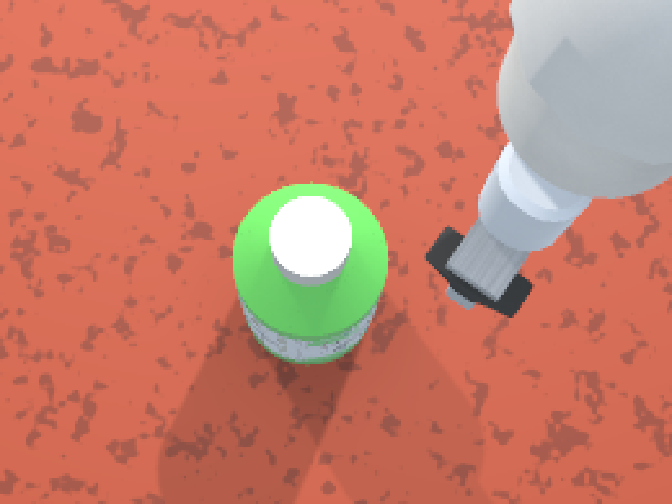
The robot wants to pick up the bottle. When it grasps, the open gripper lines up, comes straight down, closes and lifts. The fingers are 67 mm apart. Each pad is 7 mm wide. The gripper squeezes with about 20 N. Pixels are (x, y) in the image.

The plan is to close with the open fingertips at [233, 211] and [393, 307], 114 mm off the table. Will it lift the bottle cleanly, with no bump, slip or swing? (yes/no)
yes
